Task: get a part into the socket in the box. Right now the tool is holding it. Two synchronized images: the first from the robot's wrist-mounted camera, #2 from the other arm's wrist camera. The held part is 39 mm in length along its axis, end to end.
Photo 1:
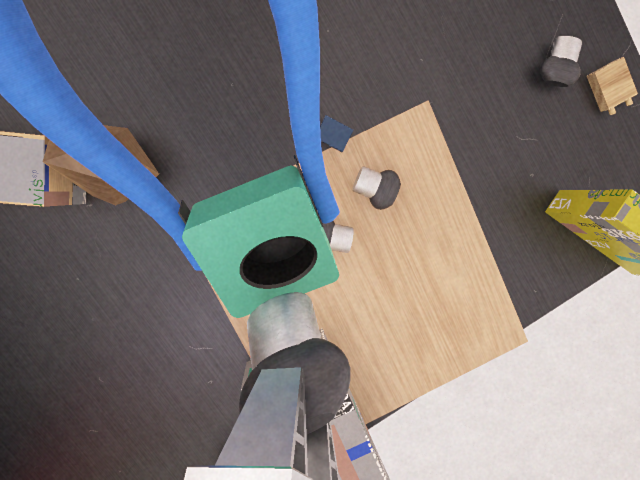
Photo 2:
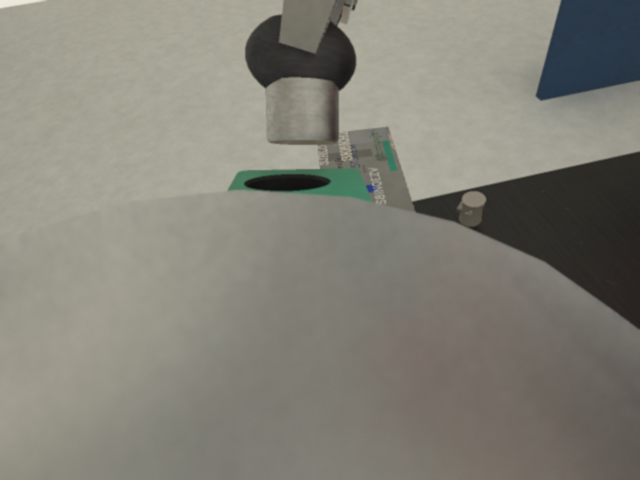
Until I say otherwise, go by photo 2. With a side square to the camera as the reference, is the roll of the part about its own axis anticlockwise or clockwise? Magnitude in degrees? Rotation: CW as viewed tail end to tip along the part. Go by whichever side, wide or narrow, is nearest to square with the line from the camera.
anticlockwise, 15 deg
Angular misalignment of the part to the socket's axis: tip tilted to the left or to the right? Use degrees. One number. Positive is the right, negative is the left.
-1
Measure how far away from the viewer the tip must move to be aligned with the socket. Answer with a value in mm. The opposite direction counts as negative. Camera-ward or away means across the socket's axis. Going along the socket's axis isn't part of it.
-11.2
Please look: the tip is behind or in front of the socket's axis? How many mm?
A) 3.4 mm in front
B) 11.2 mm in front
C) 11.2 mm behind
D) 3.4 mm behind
C
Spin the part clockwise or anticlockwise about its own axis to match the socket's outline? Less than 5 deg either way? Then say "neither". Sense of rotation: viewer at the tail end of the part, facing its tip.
clockwise
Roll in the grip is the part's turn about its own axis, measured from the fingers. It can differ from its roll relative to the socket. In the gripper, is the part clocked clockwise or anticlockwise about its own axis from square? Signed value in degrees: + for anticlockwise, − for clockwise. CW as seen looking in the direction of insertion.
16
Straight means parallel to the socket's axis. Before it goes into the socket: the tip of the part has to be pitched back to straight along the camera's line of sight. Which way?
Away from the lens
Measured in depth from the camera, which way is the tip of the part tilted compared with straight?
Toward the camera
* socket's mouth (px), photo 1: (278, 263)
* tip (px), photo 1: (278, 311)
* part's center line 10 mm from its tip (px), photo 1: (283, 336)
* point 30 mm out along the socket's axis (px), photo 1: (283, 320)
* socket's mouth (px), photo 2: (287, 182)
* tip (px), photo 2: (303, 142)
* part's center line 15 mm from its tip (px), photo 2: (302, 96)
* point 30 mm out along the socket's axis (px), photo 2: (282, 82)
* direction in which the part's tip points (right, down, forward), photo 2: [0.01, 0.99, 0.11]
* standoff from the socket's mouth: 10.2 mm
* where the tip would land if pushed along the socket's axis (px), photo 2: (304, 172)
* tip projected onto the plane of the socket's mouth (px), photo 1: (277, 293)
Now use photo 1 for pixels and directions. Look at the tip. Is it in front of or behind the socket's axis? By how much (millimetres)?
behind, 12.5 mm
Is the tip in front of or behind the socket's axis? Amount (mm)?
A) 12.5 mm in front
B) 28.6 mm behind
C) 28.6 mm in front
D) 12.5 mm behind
D
